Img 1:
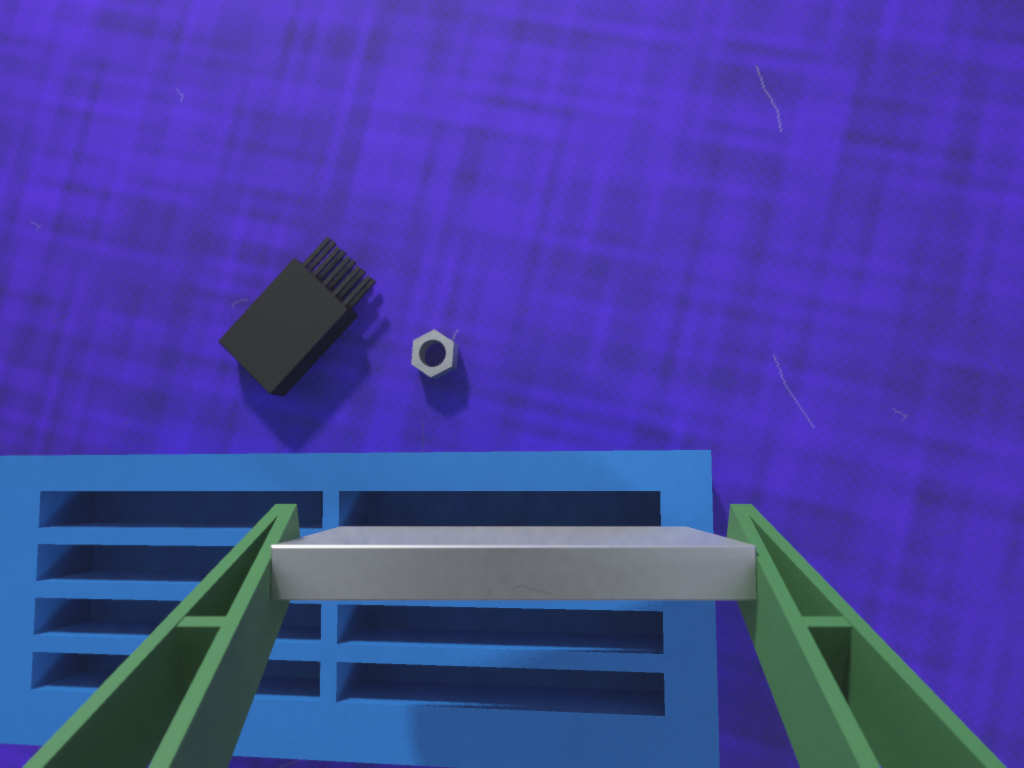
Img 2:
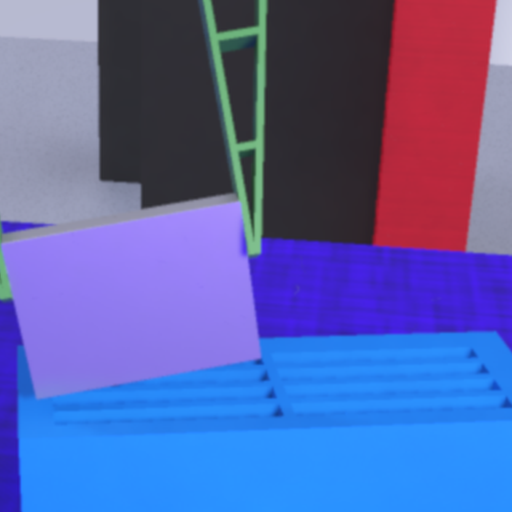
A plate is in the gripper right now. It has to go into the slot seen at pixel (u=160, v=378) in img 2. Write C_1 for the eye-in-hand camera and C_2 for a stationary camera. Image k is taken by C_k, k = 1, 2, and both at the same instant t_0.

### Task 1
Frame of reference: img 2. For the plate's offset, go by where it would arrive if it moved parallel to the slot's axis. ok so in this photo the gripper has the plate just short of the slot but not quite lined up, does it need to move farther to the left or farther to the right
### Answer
farther to the right

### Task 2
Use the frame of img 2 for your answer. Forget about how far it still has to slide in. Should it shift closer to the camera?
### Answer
No

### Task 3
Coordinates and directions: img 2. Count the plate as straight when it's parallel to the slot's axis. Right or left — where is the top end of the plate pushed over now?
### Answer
It is pushed over to the left.

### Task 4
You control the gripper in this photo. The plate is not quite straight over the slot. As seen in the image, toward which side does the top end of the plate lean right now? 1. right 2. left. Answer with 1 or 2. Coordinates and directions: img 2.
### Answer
2

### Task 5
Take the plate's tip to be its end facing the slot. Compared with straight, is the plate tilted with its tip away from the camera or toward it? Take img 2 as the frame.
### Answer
It's tilted with its tip away from the camera.

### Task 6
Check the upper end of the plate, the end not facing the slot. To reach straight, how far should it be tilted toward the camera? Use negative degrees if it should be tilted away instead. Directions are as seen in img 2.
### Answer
-2°
